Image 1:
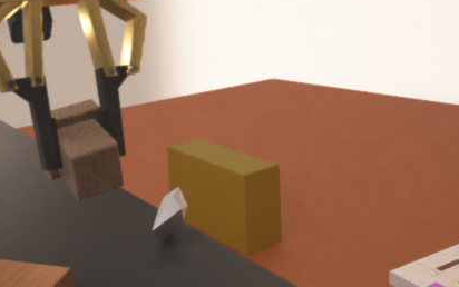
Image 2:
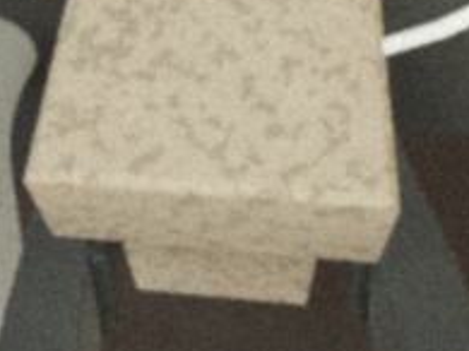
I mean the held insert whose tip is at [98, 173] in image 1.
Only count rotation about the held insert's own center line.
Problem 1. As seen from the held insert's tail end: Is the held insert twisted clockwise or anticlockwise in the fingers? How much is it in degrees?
8° clockwise
